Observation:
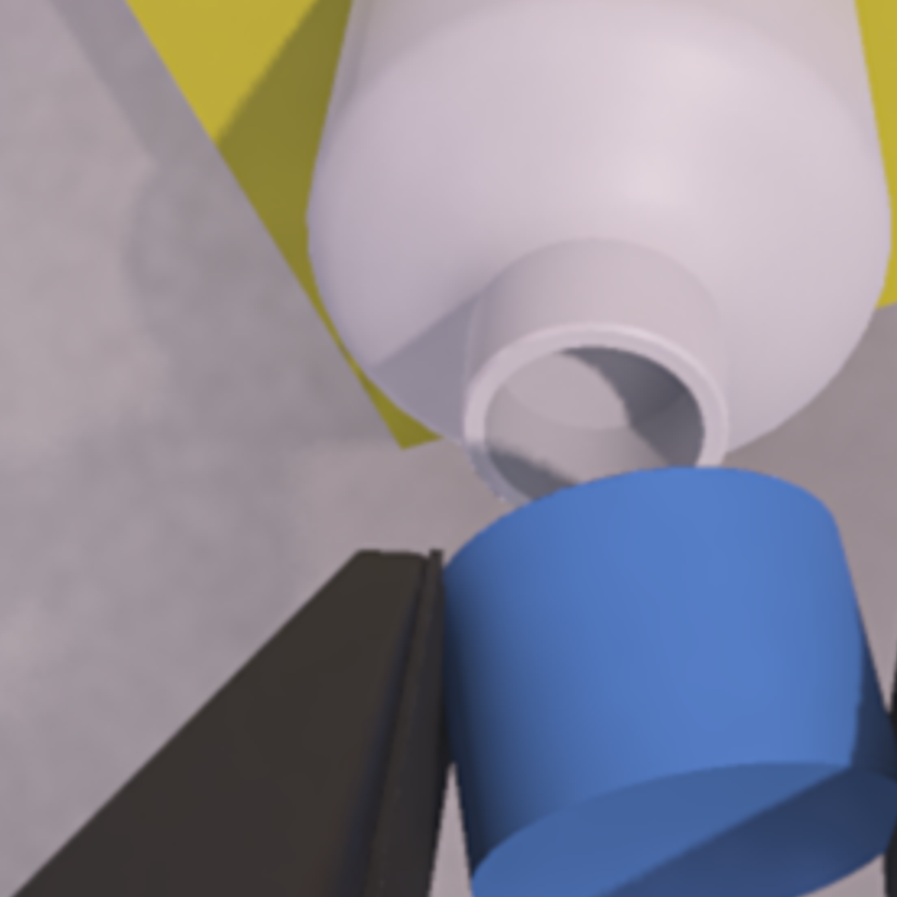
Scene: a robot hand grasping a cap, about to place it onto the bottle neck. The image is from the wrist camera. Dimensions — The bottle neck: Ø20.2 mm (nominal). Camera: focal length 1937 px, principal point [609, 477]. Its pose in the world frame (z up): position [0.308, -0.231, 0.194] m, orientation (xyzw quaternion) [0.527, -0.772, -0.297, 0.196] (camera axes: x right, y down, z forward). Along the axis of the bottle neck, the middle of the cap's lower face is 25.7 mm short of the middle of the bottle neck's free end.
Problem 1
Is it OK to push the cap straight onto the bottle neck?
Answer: No. Tilt the cap's tail end 11° to the left and 17° toward the viewer, pivoting on its leading end. Shift the cap 2.9 mm to the left and 10.5 mm away from the viewer. Then slide it straight on.

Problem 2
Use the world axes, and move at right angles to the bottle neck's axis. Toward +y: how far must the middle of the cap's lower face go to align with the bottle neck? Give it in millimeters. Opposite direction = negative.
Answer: 6.7

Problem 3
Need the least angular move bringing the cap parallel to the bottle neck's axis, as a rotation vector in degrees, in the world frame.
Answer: [-4, 20, 0]

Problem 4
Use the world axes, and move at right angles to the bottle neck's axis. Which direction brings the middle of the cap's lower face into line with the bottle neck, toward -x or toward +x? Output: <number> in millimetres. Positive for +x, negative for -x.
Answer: -8.6

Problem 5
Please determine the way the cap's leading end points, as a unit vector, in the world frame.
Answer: [0.33, 0.06, -0.94]

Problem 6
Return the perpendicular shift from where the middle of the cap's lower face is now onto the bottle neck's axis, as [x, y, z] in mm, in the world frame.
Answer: [-8.6, 6.7, 0.0]
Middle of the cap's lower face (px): [636, 575]
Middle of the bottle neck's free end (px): [594, 433]
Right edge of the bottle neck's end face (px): [723, 435]
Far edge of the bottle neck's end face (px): [593, 528]
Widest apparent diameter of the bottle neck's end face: 259 px
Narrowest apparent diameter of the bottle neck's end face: 197 px
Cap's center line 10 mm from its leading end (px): [666, 724]
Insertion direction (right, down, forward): [0.01, -0.66, 0.75]
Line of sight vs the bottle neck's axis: 40°
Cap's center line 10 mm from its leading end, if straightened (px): [635, 698]
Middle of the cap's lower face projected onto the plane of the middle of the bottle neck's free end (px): [636, 321]
